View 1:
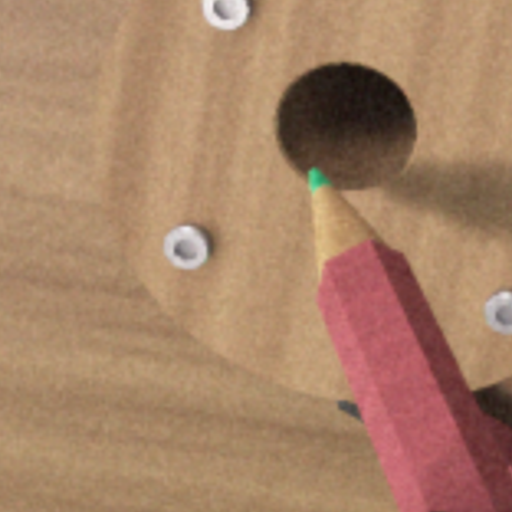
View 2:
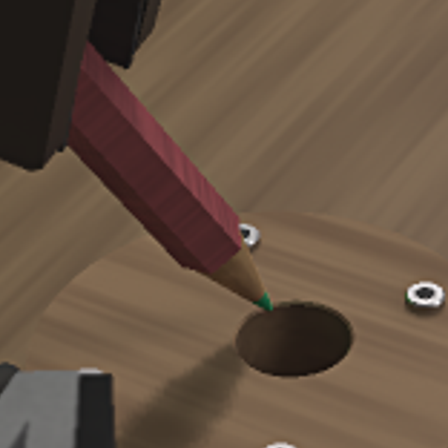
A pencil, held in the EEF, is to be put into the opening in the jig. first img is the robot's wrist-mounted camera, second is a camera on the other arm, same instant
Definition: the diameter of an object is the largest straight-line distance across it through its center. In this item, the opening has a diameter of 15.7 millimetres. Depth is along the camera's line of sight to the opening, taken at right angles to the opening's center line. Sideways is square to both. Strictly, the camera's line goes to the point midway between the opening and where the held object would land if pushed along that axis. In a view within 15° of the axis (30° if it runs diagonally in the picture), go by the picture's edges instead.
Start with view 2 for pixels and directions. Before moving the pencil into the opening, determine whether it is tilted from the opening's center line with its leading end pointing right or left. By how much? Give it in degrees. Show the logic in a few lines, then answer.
Leading end at [269, 308]
30 mm back along its center line: [167, 195]
If it were straight, that would be at [255, 122]
The difference has a component of 91.1 px left
At about 7.9 px/mm, that's 91.1 / 7.9 = 11.5 mm
Its back end leans asin(11.5 / 30) = 23° that way, so its leading end points right
=> Right, 23 degrees
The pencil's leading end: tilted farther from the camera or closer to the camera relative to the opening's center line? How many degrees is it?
Farther, 20 degrees
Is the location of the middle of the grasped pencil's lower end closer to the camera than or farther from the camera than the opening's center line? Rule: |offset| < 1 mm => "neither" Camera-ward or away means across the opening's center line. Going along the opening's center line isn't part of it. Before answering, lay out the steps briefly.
View 2: leading end at [269, 308], opening at [293, 337]
View 1: leading end at [314, 171], opening at [347, 129]
Let g be the gap along the axis, d the offset away from view 2's camera, and s the offset to the right in view 2
s ≈ -2.9 mm
In view 2 it looks 4.2 mm out along the axis: 0.78 g + 0.62 d = 4.2
In view 1 it looks -1.3 mm across the axis (right is positive): -0.68 d - 0.73 s = -1.3
Solving: g = 1.4 mm, d = 5.0 mm
=> Farther
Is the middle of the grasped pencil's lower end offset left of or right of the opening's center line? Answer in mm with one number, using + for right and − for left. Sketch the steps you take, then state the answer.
Leading end at [269, 308], opening at [293, 337]
Gap along the axis ≈ 1.3 mm
Pushed straight in, it lands at [270, 315]
Its miss has a component of 21.6 px left
Scale that way ≈ 7.37 px/mm
Offset = 21.6 / 7.37 = 2.9 mm
=> -2.9
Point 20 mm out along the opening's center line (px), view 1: [309, 210]
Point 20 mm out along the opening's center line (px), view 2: [285, 215]
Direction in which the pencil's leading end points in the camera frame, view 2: [0.48, 0.54, 0.69]
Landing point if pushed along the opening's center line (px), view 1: [316, 166]
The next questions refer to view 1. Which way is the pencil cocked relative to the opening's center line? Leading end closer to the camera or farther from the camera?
Closer
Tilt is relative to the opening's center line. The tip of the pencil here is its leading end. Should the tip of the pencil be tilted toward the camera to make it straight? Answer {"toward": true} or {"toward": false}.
{"toward": false}
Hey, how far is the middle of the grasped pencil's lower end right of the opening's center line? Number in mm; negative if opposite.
-1.3
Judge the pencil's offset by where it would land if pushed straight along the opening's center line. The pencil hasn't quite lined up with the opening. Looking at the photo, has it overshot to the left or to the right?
It has overshot to the left.
